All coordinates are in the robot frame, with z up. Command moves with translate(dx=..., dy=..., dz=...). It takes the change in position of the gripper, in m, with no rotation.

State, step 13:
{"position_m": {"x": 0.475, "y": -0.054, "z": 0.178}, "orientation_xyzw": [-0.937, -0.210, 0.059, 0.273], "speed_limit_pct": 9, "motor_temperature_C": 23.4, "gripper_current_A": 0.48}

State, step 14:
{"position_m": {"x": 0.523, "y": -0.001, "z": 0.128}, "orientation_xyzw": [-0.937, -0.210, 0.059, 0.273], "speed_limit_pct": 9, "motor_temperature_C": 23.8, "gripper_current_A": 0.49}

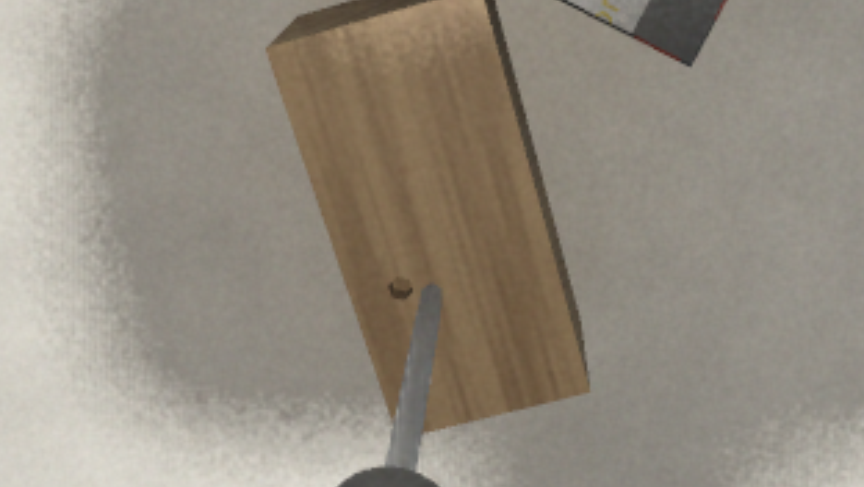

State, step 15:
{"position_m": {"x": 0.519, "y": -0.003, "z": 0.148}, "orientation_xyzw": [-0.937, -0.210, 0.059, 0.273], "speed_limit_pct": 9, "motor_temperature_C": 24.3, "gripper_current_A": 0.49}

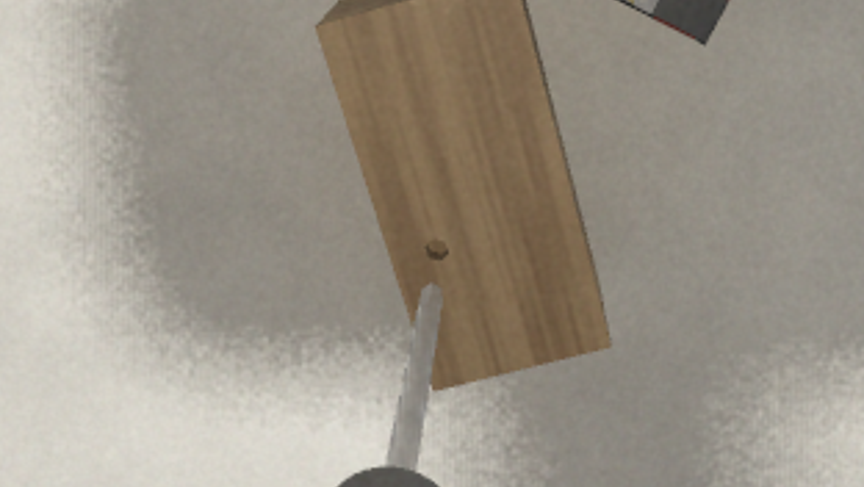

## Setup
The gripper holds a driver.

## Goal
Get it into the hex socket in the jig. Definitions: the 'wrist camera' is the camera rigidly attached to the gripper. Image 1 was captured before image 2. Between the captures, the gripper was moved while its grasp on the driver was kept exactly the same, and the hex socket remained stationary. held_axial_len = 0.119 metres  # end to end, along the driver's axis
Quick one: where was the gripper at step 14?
{"x": 0.523, "y": -0.001, "z": 0.128}
